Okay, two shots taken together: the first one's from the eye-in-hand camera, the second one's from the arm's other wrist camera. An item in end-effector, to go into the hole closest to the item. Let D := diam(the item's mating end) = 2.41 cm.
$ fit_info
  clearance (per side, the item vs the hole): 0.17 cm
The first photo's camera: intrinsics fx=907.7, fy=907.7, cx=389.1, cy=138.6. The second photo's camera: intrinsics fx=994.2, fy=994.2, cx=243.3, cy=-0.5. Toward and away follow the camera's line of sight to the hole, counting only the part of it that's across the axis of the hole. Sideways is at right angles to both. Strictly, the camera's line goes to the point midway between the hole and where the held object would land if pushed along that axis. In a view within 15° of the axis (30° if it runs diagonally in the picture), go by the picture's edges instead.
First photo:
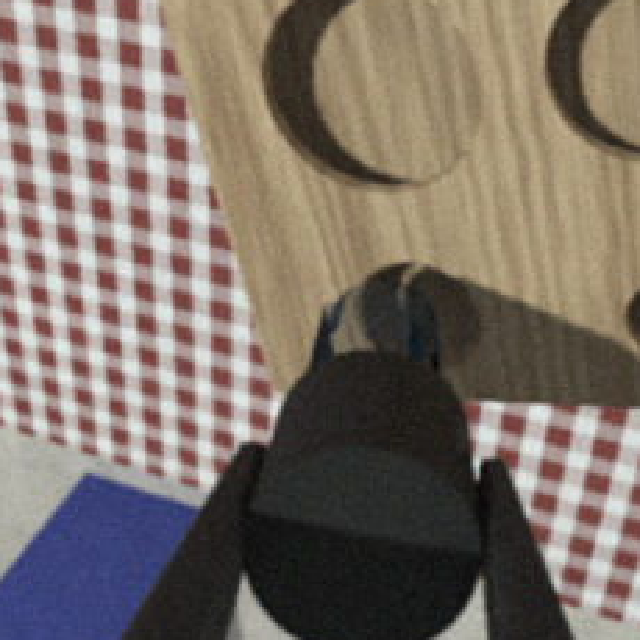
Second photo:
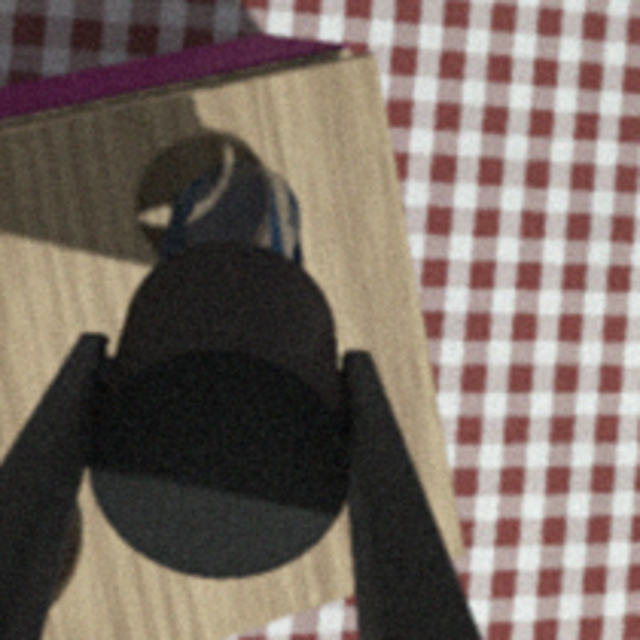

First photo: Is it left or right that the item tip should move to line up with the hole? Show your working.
Tip at [383, 329], hole at [417, 318]
Gap along the axis ≈ 7.6 mm
Pushed straight in, it lands at [393, 309]
Its miss has a component of 25.6 px left
Scale that way ≈ 4.49 px/mm
Offset = 25.6 / 4.49 = 5.7 mm
Answer: right

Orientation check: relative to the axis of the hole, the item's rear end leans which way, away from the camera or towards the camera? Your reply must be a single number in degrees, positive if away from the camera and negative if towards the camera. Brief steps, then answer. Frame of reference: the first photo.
Tip at [383, 329]
50 mm back along its center line: [370, 458]
If it were straight, that would be at [294, 503]
The difference has a component of 61.3 px towards the camera
At about 4.11 px/mm, that's 61.3 / 4.11 = 14.9 mm
Its rear end leans asin(14.9 / 50) = 17° that way, so its tip points away from the camera
Answer: -17

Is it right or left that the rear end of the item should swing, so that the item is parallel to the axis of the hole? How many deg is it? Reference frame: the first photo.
9 degrees left
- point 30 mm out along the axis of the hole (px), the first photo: [376, 407]
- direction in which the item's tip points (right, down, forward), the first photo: [0.03, -0.22, 0.98]
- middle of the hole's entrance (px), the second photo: [205, 204]
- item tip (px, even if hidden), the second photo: [240, 216]
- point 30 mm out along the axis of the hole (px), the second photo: [238, 238]
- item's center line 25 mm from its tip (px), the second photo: [234, 278]
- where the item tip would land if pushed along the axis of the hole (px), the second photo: [231, 208]

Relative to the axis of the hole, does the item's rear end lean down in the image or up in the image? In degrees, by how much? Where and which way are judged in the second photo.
13 degrees down
